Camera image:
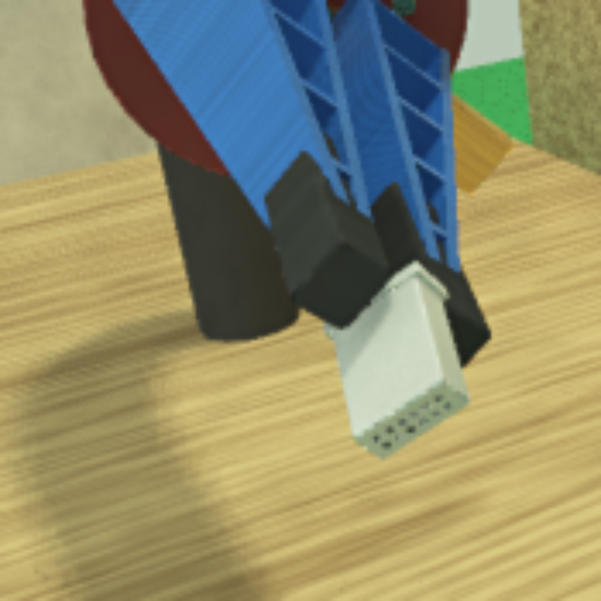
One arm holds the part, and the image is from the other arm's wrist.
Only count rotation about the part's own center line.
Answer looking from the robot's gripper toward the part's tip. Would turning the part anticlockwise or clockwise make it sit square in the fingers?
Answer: Clockwise
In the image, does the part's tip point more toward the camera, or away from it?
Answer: Toward
